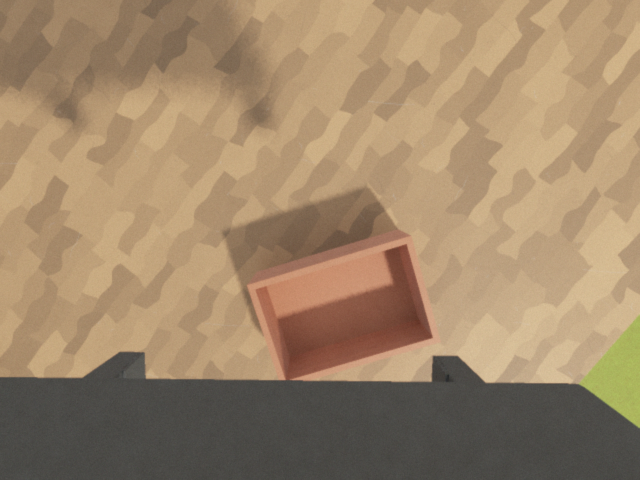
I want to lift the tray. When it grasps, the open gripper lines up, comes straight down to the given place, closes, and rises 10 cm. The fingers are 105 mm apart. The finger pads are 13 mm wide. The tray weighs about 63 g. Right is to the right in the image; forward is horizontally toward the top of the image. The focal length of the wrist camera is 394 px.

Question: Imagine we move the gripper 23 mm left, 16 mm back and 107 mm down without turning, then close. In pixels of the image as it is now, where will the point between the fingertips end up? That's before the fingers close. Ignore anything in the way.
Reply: [266, 317]

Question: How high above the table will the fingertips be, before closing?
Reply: 32 mm

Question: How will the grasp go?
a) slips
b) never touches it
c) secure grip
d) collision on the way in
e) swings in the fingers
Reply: c

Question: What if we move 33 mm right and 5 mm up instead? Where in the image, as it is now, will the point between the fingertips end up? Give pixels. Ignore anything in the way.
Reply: [379, 376]

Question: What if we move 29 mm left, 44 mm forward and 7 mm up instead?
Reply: [198, 255]

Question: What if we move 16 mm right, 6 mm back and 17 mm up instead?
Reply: [334, 412]

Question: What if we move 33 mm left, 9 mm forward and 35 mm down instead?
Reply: [221, 315]

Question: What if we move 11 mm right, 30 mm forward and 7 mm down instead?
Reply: [319, 287]

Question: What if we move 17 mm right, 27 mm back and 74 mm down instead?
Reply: [329, 356]

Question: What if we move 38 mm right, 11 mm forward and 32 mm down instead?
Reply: [379, 313]

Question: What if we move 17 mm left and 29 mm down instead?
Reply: [255, 340]
